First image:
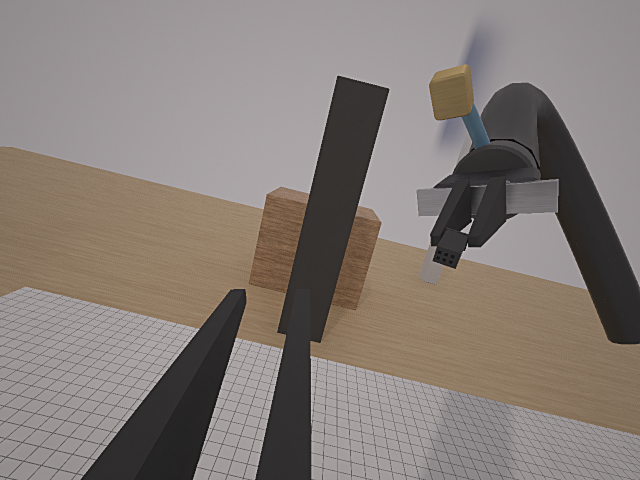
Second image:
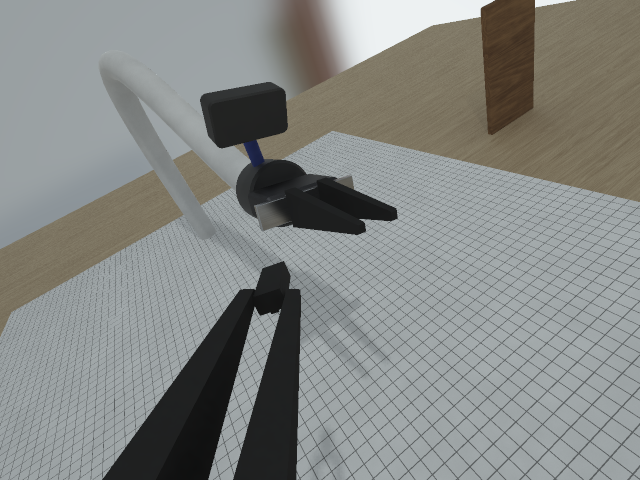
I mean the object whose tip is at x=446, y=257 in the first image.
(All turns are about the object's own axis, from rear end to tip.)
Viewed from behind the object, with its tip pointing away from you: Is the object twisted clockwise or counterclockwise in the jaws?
counterclockwise
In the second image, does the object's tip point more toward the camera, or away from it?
away
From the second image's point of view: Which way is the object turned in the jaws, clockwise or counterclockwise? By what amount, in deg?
counterclockwise, 19.6°
